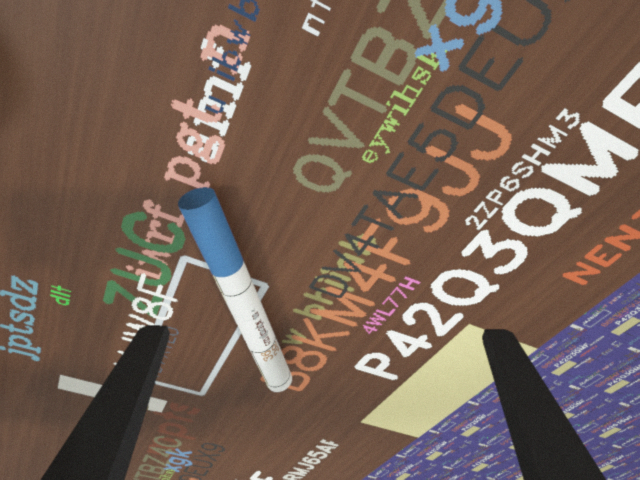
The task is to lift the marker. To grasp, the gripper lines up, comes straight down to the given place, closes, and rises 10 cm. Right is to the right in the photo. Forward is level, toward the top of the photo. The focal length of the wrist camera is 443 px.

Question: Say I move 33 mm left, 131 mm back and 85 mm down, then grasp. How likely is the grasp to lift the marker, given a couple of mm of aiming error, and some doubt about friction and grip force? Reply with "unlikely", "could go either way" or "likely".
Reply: likely
